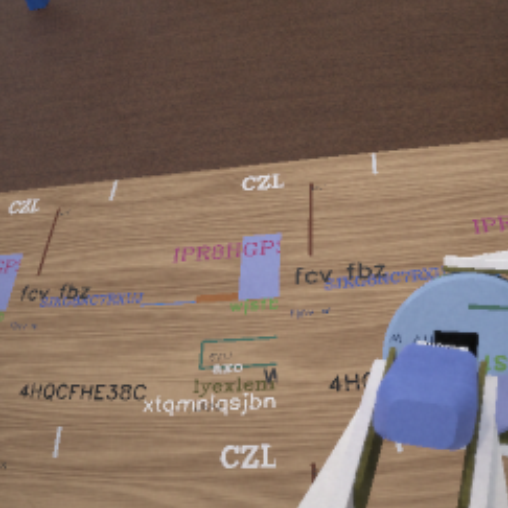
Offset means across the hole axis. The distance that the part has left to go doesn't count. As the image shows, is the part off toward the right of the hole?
No
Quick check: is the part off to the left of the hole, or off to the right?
It's off to the left.
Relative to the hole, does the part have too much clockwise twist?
Yes.
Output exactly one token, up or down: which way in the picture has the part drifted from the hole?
up
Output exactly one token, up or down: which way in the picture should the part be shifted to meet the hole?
down
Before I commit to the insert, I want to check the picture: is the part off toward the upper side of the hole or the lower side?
It's off toward the upper side in the picture.
